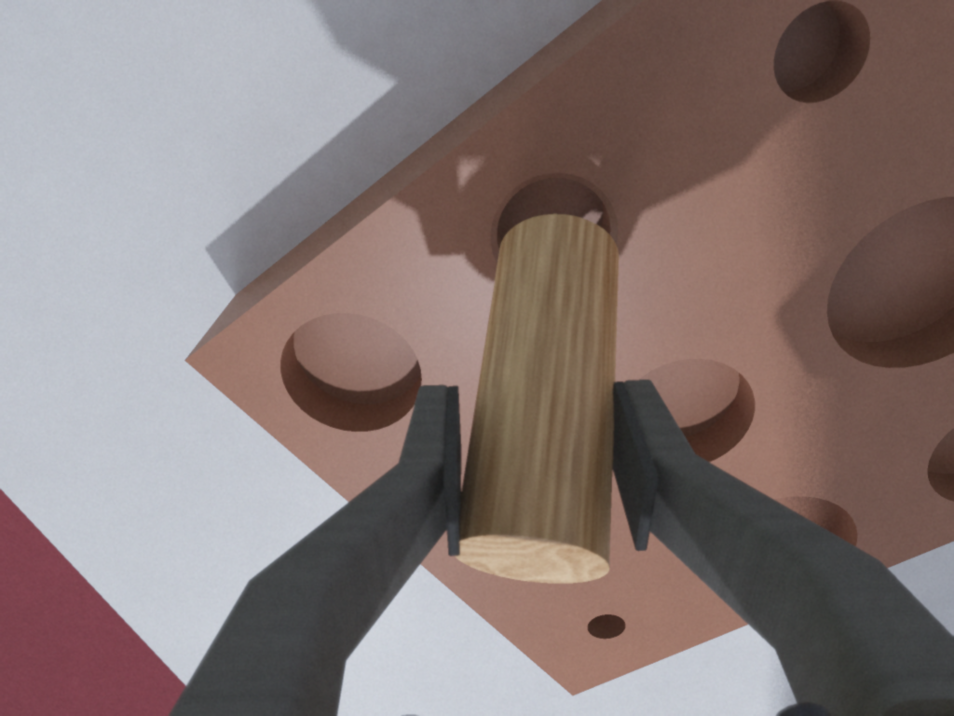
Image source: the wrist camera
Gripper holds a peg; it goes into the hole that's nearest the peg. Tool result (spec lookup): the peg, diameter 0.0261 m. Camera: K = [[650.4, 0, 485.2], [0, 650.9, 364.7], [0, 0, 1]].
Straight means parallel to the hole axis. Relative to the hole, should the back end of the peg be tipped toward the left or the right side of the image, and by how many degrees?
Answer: Toward the right side, 13 degrees

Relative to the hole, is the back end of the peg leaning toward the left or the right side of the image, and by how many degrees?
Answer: Toward the left side, 13 degrees

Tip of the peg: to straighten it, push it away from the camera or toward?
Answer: Away

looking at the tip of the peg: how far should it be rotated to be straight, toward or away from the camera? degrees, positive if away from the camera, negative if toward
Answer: +24°
